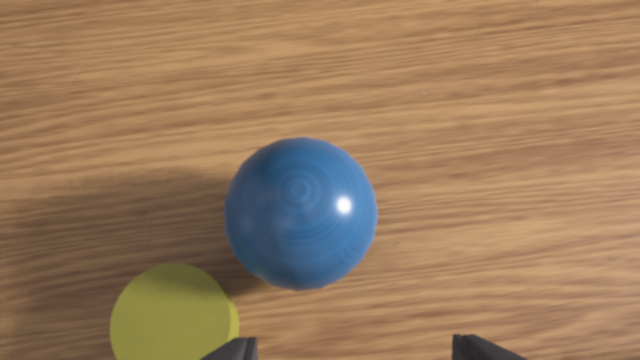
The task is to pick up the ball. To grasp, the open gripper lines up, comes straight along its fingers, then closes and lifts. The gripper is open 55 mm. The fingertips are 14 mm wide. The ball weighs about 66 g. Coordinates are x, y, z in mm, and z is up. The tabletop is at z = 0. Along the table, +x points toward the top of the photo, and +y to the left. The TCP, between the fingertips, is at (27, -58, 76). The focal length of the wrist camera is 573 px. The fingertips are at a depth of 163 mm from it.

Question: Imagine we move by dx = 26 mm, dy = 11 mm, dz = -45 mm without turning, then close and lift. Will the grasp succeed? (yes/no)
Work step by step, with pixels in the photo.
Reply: Open fingertips: (242, 289) and (389, 288)
Their height above the table: 31 mm
Way in: clear.
The fingers overlap it by 7 mm from their tips.
They only catch its edge, so the first finger pushes it aside.
Answer: no

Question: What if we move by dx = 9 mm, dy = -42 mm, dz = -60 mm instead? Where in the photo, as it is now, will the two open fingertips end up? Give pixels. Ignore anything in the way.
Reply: (382, 337) and (523, 335)
